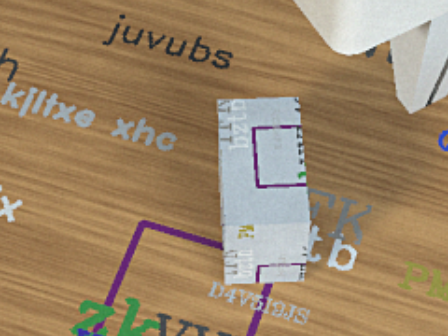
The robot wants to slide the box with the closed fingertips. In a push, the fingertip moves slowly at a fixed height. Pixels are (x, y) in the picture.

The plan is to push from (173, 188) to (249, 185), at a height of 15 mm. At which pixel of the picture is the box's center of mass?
(261, 191)

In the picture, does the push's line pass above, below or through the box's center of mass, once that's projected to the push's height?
Above it

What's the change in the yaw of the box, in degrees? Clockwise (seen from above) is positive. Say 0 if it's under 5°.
36
